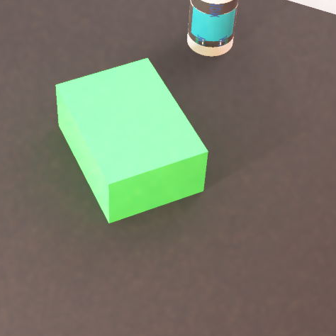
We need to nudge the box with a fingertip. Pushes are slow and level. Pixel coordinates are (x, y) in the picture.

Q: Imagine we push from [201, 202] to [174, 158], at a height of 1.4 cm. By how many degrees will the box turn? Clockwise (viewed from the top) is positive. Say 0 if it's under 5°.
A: -23
